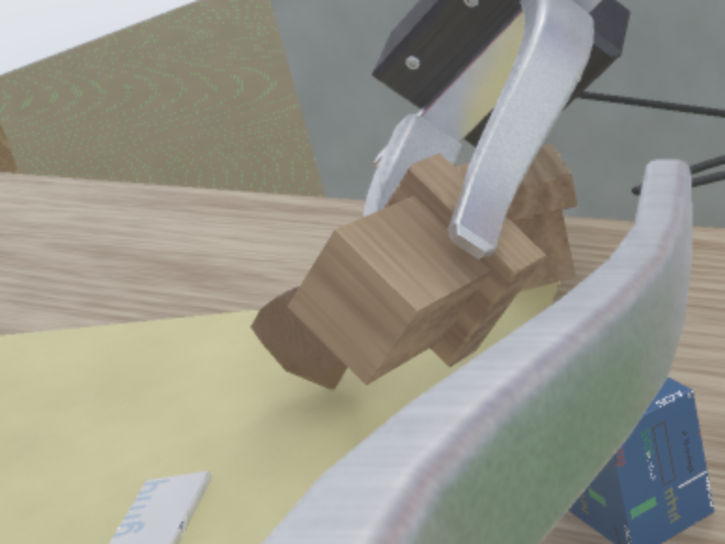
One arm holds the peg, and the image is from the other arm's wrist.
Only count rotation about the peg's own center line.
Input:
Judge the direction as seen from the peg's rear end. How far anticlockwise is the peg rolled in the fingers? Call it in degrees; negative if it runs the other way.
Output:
-10

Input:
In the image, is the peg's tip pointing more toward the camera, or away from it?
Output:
Toward
